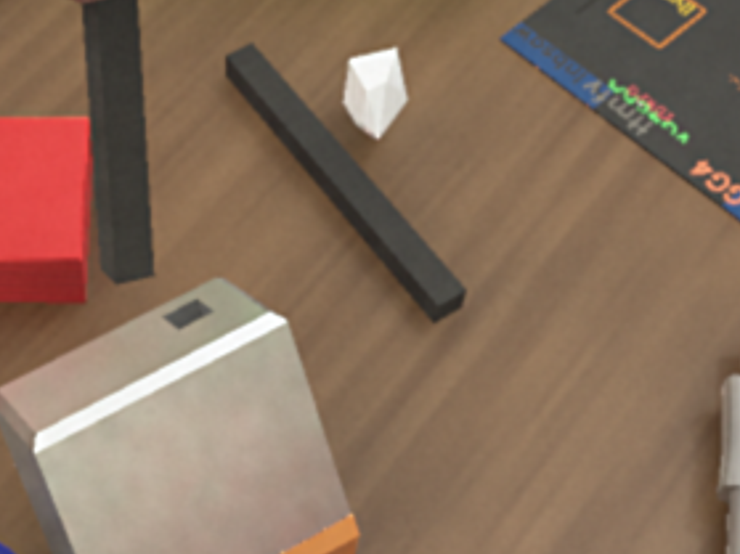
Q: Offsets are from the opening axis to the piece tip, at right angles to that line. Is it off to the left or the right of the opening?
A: left

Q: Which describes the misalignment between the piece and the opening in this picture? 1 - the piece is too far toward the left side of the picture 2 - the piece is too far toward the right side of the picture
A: 1

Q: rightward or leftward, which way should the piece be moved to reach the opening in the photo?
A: rightward

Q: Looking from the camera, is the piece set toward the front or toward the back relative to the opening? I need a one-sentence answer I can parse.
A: It is set toward the front.

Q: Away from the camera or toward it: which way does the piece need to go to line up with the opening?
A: away

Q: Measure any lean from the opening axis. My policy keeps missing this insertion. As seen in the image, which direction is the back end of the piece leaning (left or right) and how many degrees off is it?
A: Right, 15 degrees
